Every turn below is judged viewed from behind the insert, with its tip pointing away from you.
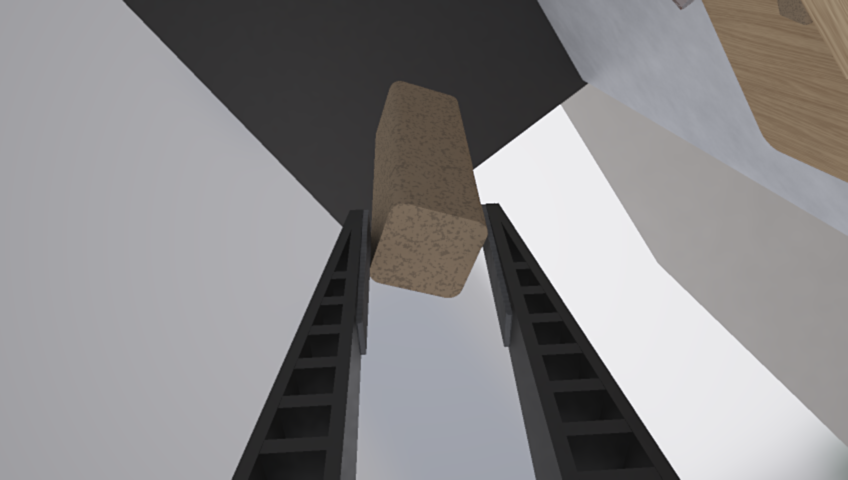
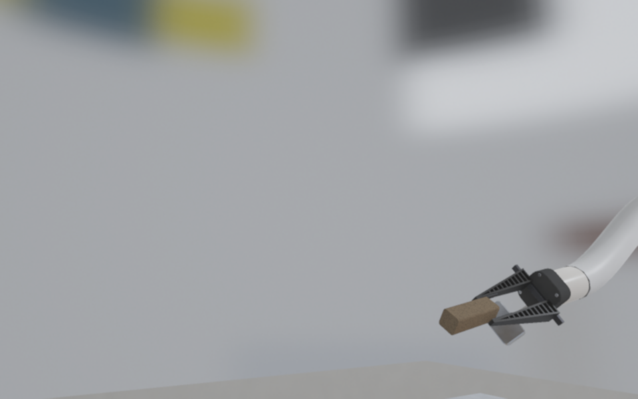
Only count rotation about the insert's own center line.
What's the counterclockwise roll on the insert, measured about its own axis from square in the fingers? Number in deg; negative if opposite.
-20
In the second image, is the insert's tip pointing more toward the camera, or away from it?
Toward
